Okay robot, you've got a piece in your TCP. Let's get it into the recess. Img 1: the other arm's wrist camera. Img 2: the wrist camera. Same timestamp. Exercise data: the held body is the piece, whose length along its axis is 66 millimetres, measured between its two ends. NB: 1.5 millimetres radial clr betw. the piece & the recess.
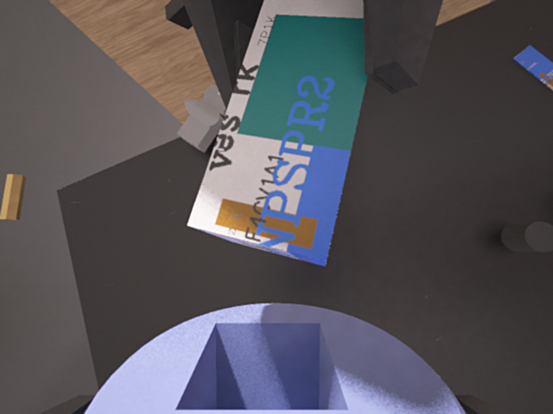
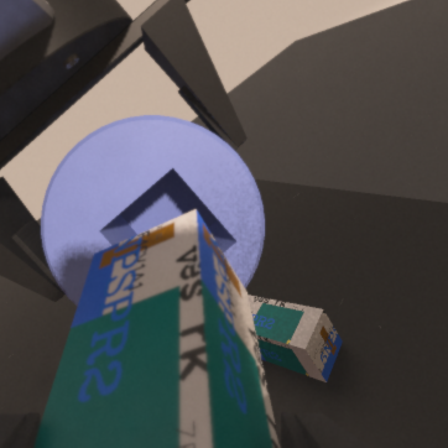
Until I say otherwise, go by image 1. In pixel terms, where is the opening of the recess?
(265, 355)
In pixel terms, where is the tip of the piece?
(267, 249)
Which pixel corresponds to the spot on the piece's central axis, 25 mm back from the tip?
(292, 157)
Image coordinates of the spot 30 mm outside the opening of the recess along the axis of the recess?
(265, 233)
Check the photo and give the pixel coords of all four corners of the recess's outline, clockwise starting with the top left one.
(215, 323), (319, 323), (348, 409), (175, 409)
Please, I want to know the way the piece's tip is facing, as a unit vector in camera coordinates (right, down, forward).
[-0.26, 0.95, -0.20]
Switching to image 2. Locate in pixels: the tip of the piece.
(171, 273)
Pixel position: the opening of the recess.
(167, 236)
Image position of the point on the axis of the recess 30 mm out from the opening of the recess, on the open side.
(167, 272)
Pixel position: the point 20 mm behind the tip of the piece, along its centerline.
(169, 342)
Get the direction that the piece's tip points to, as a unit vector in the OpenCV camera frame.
[0.05, -0.42, 0.91]
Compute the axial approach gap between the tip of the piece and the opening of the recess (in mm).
26
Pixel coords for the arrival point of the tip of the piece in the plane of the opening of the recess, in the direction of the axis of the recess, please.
(171, 242)
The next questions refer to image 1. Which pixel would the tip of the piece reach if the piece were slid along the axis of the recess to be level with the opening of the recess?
(267, 350)
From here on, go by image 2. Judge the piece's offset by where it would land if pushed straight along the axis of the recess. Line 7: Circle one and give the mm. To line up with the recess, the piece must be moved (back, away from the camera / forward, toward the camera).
Forward, toward the camera, 2 mm
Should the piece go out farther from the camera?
No
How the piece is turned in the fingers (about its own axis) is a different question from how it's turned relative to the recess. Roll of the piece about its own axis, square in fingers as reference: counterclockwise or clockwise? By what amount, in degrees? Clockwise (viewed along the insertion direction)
29° counterclockwise
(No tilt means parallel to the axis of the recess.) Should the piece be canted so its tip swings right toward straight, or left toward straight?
Left
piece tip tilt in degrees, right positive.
2
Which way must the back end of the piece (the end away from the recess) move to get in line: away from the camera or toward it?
Toward it
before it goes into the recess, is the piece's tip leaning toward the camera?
yes
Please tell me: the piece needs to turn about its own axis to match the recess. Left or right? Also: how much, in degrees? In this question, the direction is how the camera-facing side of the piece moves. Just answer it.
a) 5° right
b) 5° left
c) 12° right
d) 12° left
d
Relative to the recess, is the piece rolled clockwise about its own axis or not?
Yes
